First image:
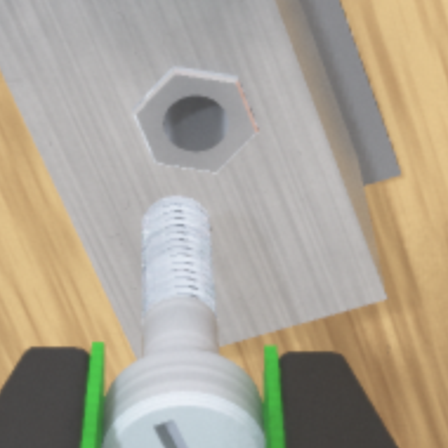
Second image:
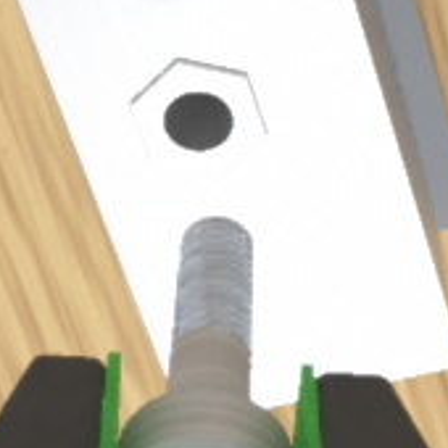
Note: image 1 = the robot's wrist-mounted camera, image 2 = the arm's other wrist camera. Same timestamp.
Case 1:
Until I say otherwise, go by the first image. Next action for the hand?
Shift the held bolt 3 mm right and 1 mm away from the camera. Then guide it straight in.
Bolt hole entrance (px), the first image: (195, 123)
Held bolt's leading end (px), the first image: (176, 222)
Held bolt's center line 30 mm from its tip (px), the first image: (182, 415)
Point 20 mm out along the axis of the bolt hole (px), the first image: (197, 217)
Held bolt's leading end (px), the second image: (217, 244)
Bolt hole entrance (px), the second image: (198, 121)
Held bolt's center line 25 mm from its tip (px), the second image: (207, 419)
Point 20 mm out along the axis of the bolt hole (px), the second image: (193, 226)
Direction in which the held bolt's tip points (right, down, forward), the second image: [0.06, -0.38, 0.92]
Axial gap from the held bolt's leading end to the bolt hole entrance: 22 mm
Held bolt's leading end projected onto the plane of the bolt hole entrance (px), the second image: (219, 127)
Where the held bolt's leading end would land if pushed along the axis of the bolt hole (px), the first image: (176, 119)
